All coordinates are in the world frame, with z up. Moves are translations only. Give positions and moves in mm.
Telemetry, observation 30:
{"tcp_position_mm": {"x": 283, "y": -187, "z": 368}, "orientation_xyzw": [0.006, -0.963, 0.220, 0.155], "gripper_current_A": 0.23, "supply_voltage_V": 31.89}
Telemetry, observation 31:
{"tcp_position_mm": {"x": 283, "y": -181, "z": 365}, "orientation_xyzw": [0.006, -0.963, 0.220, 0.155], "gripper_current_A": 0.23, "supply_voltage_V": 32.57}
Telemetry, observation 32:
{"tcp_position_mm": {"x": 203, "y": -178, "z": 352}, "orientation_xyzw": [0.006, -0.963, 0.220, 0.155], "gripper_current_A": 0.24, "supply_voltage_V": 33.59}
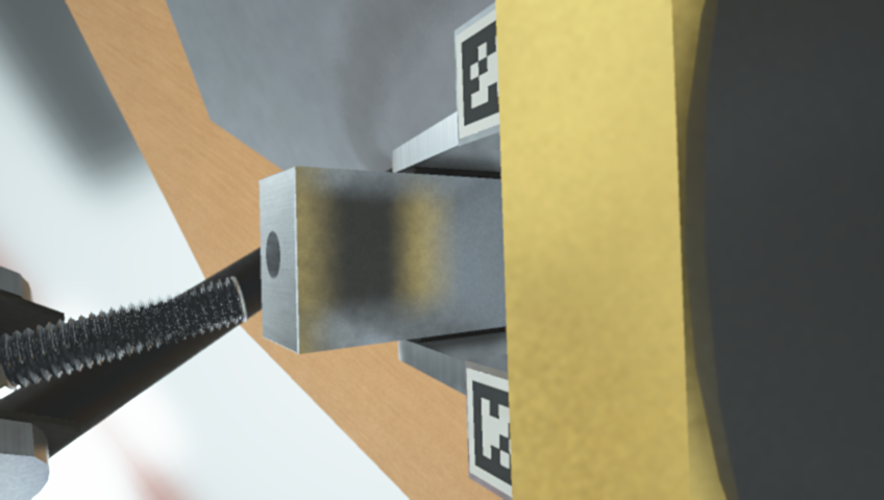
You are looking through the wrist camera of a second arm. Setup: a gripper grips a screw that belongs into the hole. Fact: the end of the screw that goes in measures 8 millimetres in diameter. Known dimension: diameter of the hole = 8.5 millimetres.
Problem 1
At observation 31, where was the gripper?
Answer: {"x": 283, "y": -181, "z": 365}

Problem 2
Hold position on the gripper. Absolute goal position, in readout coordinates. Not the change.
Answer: {"x": 203, "y": -178, "z": 352}
